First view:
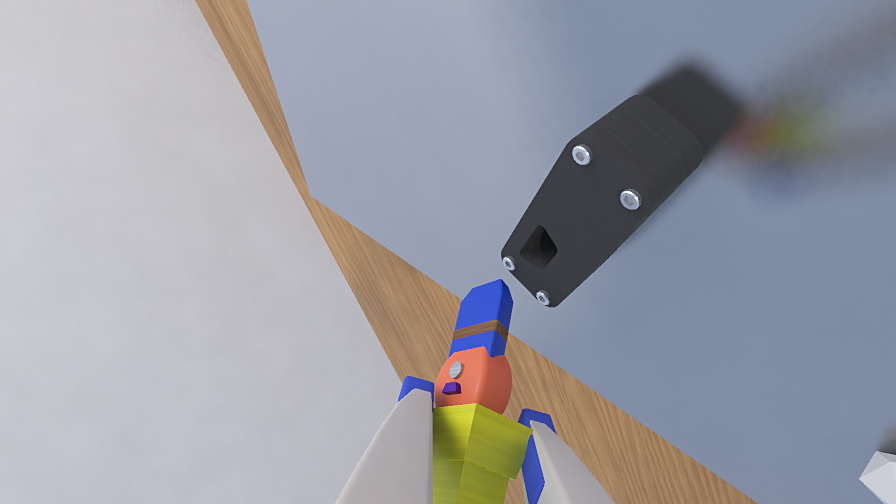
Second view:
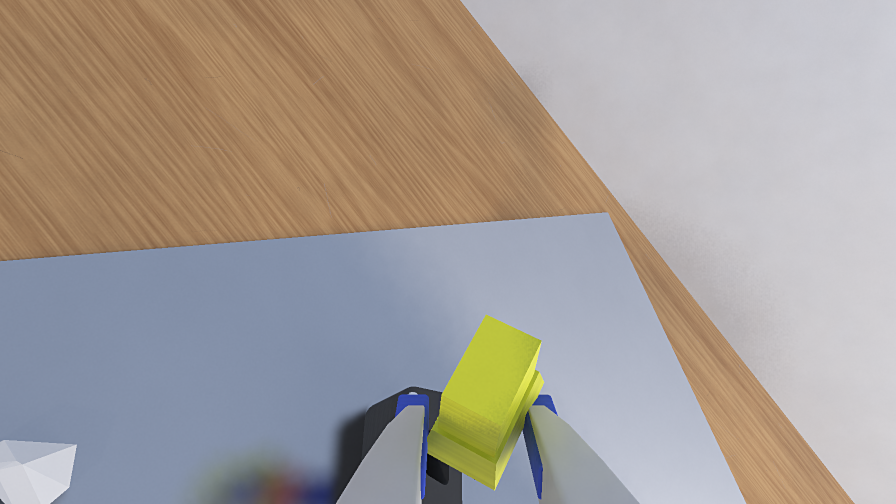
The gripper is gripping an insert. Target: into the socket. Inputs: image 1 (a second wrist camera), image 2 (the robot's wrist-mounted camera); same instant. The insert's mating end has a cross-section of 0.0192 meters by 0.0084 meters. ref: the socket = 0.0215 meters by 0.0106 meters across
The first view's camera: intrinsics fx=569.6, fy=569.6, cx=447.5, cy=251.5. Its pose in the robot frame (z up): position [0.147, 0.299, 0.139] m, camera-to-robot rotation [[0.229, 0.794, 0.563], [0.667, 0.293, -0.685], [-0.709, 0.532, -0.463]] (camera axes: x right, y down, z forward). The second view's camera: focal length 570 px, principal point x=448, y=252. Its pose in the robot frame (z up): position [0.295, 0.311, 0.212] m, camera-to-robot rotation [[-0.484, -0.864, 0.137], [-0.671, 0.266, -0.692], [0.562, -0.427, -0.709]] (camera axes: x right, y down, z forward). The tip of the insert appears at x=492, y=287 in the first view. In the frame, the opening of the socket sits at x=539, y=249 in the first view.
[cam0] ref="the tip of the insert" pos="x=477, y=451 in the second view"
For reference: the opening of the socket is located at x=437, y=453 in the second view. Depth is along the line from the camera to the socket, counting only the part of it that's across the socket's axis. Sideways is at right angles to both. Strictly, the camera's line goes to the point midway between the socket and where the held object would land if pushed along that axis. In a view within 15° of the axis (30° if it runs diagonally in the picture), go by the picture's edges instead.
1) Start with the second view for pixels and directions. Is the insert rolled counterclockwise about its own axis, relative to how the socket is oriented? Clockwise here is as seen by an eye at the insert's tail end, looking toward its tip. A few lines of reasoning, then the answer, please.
Across its tip, its midline runs from x=469, y=447 to x=485, y=455
Matched to the socket, that would run from x=468, y=451 to x=486, y=451
So it's rolled about 28° clockwise
Final answer: No
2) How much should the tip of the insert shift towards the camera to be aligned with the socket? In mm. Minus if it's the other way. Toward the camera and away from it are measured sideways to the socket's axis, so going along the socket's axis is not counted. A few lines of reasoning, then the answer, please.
The second view: tip at x=477, y=451, socket at x=437, y=453
The first view: tip at x=492, y=287, socket at x=539, y=249
Let g be the gap along the axis, d the offset away from the second view's camera, and s the offset downward in the second view
s ≈ 3.4 mm
In the second view it looks 13.2 mm out along the axis: 0.57 g + 0.82 d - 0.01 s = 13.2
In the first view it looks 18.6 mm out along the axis: 0.82 g + 0.27 d - 0.5 s = 18.6
Solving: g = 25.2 mm, d = -1.4 mm
Final answer: -1.4
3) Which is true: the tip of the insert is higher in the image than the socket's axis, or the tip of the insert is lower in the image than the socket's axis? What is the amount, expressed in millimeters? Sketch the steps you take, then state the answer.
Tip at x=477, y=451, socket at x=437, y=453
Gap along the axis ≈ 25.2 mm
Pushed straight in, it lands at x=436, y=463
Its miss has a component of 9.6 px down in the image
Scale that way ≈ 2.86 px/mm
Offset = 9.6 / 2.86 = 3.4 mm
Final answer: 3.4 mm lower
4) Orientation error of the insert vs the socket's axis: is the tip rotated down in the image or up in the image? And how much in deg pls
12 deg down
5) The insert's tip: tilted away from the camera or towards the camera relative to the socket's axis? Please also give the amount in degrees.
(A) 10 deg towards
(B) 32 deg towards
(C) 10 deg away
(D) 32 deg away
D
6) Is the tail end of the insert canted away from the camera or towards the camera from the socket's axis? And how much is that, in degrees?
32 deg towards
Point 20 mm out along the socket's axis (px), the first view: x=499, y=283
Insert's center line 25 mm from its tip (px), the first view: x=477, y=363
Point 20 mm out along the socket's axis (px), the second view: x=468, y=443
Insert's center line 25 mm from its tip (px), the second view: x=481, y=431
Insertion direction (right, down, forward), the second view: [-0.56, 0.43, 0.71]
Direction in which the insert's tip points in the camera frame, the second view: [0.00, 0.54, 0.84]
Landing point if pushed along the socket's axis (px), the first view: x=543, y=245
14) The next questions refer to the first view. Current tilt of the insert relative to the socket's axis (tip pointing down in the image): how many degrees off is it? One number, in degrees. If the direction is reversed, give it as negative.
-34
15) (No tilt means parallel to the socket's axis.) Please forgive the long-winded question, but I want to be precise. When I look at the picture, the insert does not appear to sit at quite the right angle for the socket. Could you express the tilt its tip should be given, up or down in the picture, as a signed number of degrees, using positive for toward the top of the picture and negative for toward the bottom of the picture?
-34°
